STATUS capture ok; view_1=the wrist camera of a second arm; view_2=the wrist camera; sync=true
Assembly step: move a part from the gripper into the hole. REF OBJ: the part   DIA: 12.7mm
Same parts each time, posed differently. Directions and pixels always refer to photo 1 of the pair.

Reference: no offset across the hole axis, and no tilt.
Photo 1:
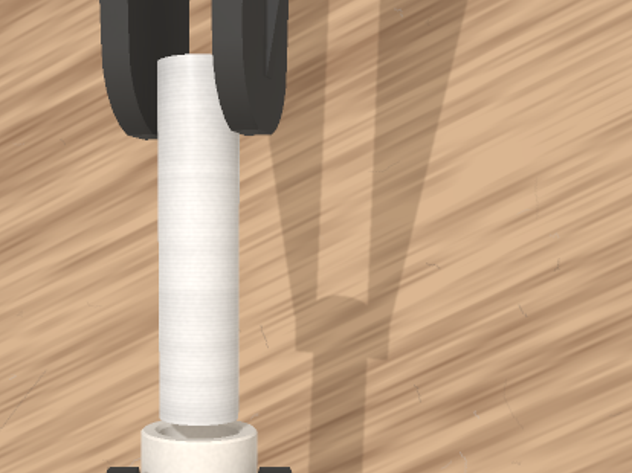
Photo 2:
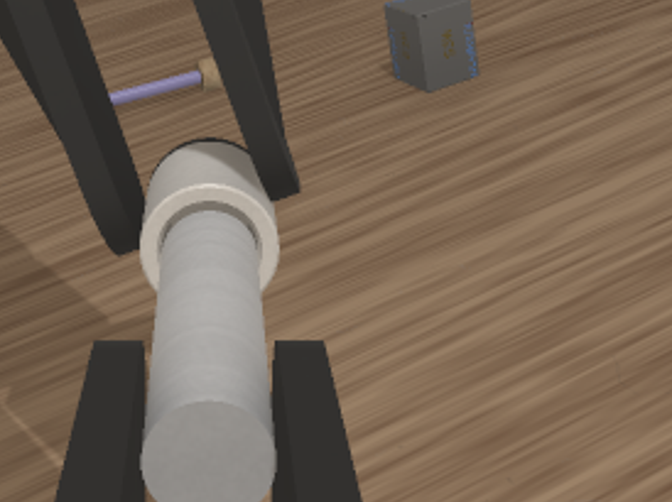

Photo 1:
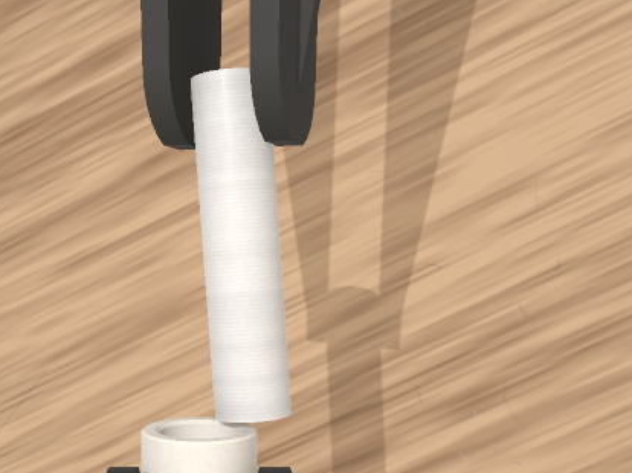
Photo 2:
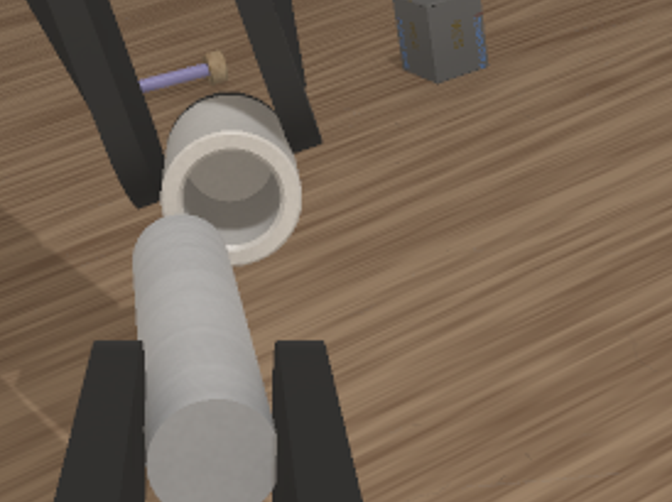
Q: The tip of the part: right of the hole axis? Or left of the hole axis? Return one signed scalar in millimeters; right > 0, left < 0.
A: 8.9
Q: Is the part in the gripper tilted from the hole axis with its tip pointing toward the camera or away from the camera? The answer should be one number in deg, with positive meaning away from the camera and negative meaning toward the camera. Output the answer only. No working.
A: -2

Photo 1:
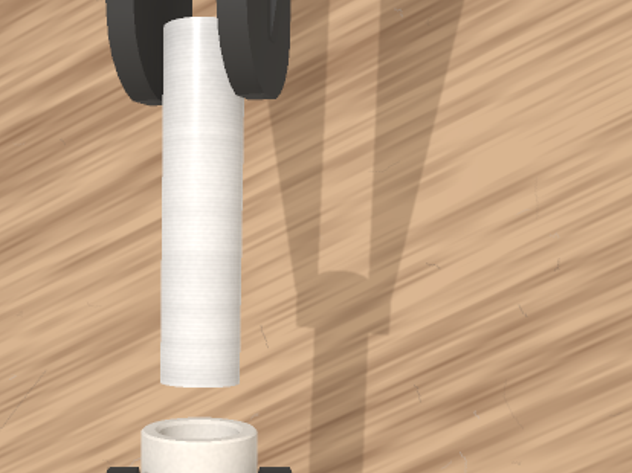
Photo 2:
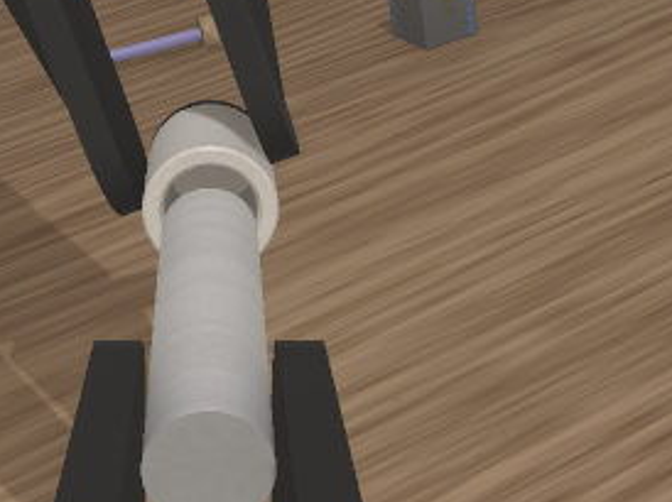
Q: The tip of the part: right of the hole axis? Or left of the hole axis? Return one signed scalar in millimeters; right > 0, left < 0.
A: 0.1
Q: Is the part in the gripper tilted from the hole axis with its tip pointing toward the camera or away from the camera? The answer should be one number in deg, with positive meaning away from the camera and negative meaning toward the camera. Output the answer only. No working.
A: -2

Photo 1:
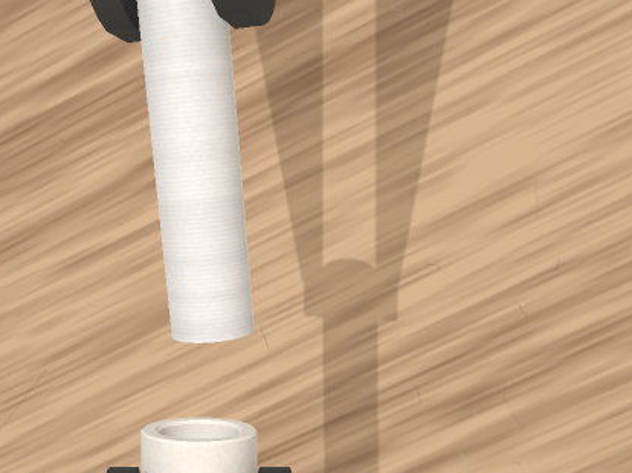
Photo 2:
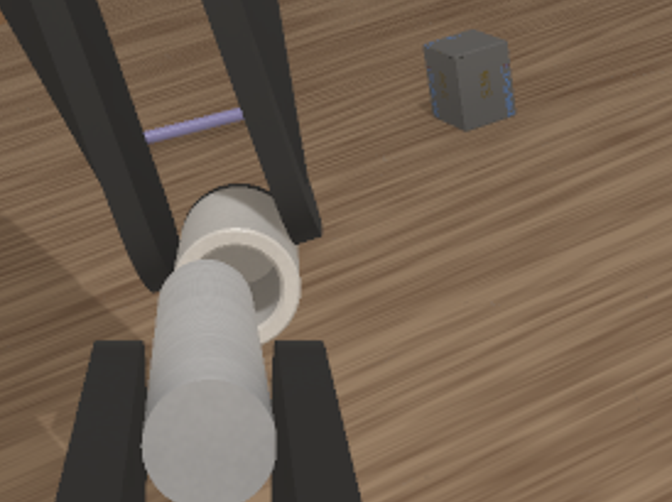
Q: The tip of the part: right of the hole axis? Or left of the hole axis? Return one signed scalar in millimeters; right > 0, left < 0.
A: 2.2
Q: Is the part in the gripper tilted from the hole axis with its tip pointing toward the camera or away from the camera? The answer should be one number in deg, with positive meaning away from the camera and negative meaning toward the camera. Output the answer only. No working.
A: 6

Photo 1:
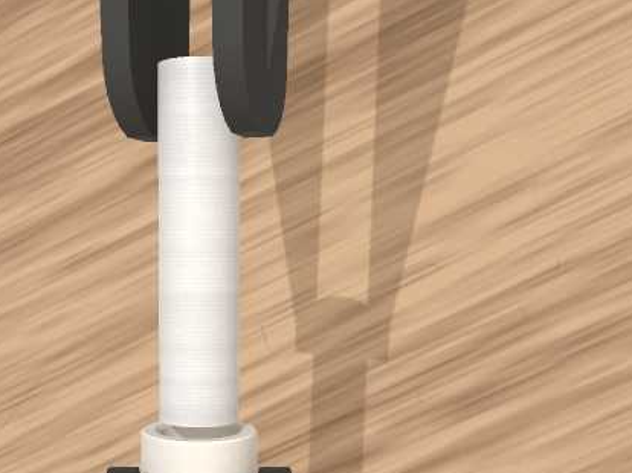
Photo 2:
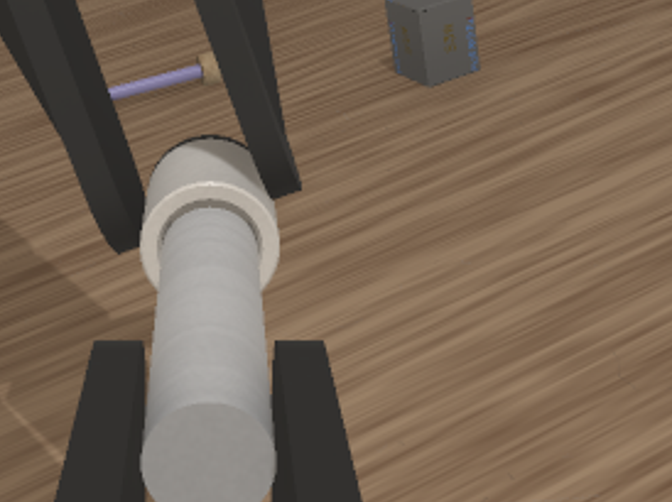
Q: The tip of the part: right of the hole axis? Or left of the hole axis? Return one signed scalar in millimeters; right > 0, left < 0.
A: 0.0
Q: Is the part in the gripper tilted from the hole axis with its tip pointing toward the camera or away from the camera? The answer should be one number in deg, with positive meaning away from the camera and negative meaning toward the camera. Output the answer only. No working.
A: 0

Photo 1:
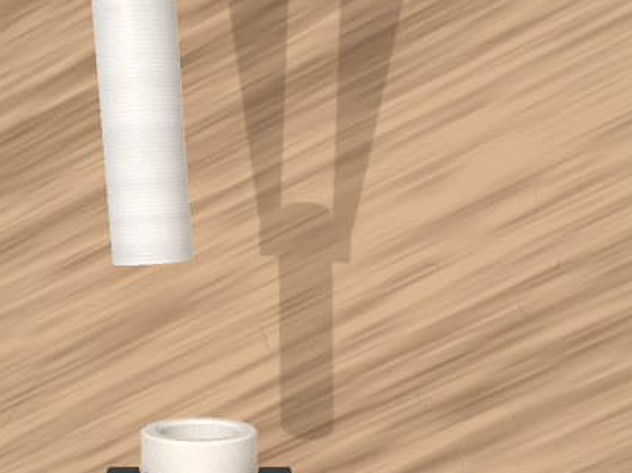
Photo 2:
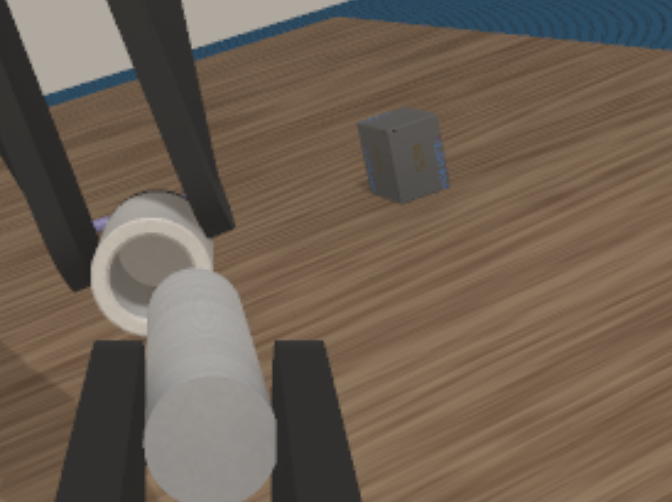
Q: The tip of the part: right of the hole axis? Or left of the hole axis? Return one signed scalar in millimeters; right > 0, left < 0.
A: -7.2
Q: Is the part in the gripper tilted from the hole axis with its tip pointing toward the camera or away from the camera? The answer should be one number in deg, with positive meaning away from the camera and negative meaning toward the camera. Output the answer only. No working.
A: 2
